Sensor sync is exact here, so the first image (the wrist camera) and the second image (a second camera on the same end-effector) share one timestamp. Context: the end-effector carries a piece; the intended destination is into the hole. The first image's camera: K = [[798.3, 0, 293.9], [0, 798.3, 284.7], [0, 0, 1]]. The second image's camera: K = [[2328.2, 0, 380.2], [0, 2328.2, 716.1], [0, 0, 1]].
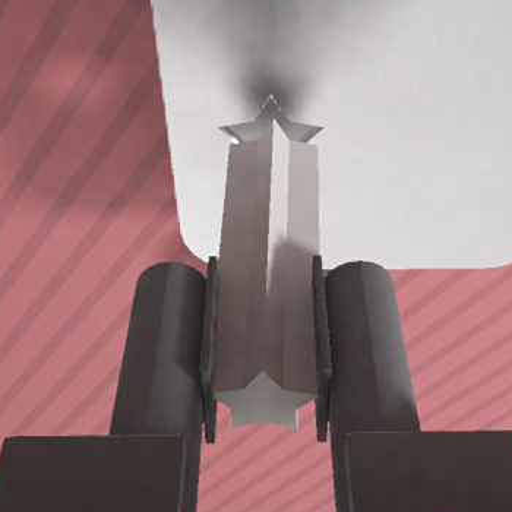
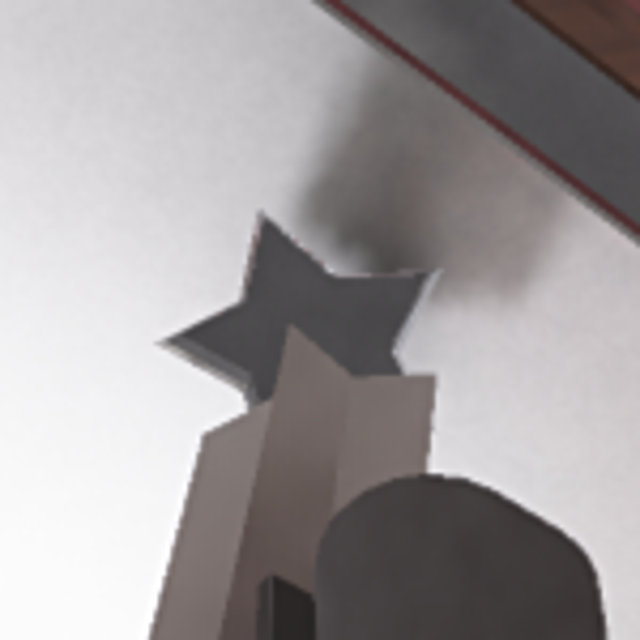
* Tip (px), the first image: x=273, y=155
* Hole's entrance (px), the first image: x=271, y=141
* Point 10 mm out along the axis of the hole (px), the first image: x=271, y=173
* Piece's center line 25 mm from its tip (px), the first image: x=269, y=249
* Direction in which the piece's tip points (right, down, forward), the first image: [0.01, -0.76, 0.65]
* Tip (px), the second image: x=331, y=437
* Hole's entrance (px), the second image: x=311, y=350
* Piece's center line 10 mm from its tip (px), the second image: x=318, y=509
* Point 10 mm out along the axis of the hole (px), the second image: x=296, y=420
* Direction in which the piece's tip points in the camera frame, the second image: [0.07, -0.57, 0.82]
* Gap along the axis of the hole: 8 mm
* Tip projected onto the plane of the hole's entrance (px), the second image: x=342, y=379
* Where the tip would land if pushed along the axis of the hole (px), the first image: x=273, y=129
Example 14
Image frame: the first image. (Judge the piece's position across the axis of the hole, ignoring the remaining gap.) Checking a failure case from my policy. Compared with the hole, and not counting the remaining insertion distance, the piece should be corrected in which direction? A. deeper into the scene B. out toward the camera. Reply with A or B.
A
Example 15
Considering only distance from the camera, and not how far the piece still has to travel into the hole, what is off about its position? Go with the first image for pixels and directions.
It is too close to the camera
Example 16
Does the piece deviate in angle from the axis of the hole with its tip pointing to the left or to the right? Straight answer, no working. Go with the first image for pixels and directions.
Right
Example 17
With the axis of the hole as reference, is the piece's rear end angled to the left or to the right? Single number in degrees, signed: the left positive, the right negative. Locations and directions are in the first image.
2
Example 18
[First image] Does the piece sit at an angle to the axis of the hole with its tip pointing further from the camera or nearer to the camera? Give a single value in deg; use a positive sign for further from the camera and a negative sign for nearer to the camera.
-1
